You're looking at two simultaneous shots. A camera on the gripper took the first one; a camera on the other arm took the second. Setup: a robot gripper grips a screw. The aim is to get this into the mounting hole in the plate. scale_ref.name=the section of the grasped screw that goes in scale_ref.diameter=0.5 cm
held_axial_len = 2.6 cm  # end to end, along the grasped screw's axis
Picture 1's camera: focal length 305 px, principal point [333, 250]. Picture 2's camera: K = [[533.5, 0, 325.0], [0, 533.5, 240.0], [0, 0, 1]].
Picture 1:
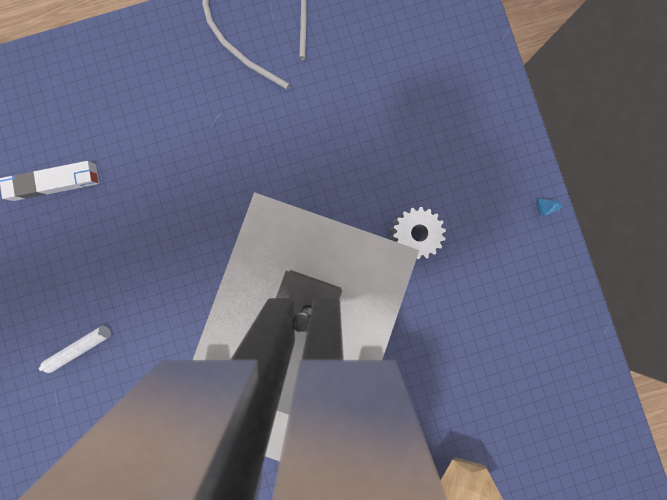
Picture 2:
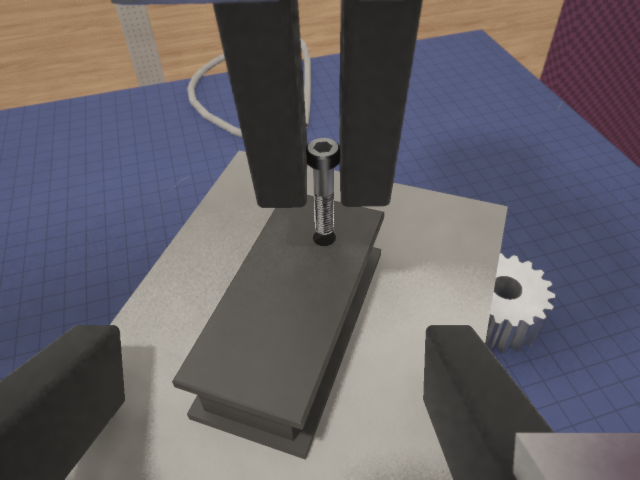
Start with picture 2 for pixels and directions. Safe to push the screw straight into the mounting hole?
Yes. It's lined up and straight, so push it straight in.
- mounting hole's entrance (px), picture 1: [308, 311]
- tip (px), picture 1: [307, 312]
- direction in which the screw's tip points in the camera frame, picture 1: [0.00, 0.05, 1.00]
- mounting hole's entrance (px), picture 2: [324, 237]
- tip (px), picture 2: [324, 228]
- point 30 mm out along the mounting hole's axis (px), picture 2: [322, 144]
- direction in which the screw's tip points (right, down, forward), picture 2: [0.01, 0.69, 0.73]
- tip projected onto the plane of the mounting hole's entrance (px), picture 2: [324, 238]
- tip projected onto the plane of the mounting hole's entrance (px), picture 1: [308, 311]

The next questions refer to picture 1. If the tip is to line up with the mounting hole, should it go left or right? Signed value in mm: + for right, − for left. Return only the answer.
0
